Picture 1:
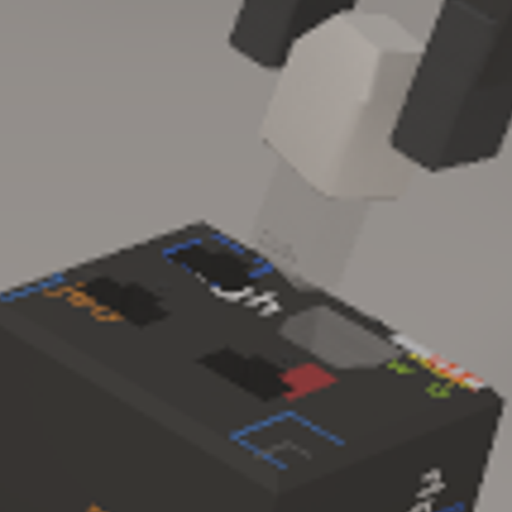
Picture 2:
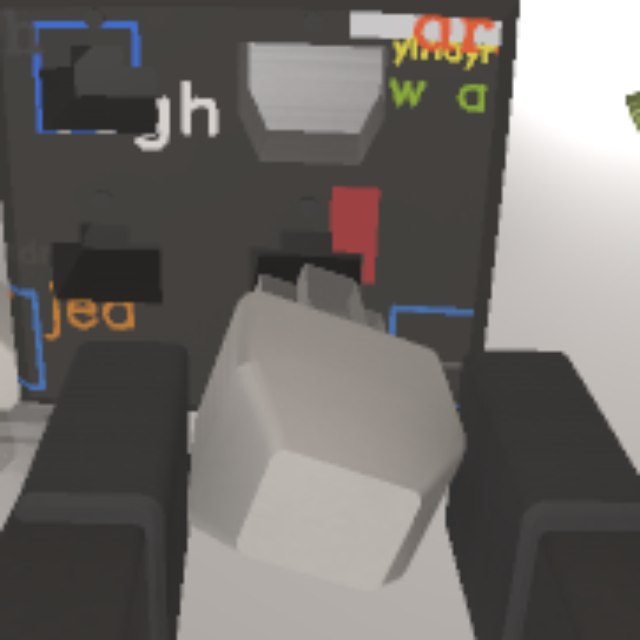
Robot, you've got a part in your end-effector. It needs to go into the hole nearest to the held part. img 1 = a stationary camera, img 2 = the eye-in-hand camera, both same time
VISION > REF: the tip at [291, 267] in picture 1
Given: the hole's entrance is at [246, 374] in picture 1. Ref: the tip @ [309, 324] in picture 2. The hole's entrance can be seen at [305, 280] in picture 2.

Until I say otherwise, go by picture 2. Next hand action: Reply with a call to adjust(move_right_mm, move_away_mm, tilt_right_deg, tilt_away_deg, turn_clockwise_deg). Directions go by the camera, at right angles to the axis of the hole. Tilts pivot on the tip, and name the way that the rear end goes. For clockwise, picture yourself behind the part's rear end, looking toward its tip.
adjust(-0.7, 2.8, -4, 5, -19)
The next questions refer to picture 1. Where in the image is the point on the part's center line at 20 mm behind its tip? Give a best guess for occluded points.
[342, 135]
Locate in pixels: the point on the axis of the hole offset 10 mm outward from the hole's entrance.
[262, 309]
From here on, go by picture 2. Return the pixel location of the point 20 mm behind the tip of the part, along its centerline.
[318, 419]
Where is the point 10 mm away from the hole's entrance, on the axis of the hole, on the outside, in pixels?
[301, 321]
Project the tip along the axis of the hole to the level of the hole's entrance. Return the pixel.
[314, 257]
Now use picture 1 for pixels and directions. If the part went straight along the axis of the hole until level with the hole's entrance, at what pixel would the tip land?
[264, 372]
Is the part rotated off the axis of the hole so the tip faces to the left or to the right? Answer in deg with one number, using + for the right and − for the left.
-6
